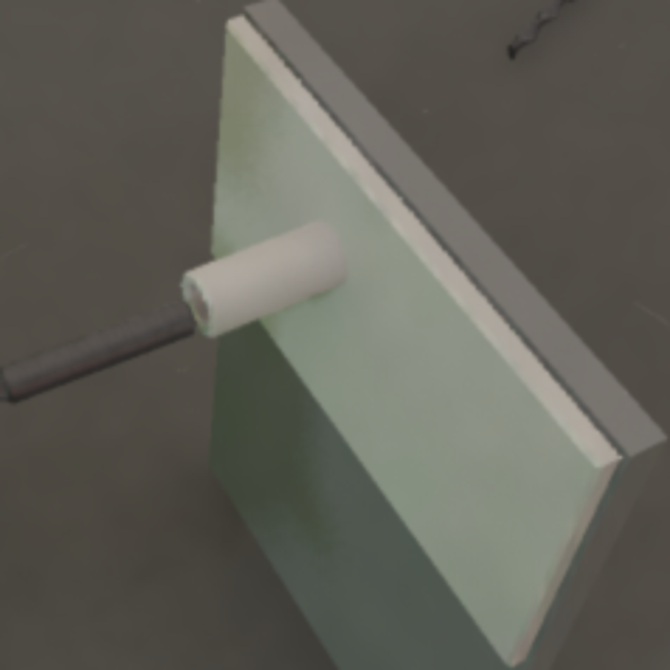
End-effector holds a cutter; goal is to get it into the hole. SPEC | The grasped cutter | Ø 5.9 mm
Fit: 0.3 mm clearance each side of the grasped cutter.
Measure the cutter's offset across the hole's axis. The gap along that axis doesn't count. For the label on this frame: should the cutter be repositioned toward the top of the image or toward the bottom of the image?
Top
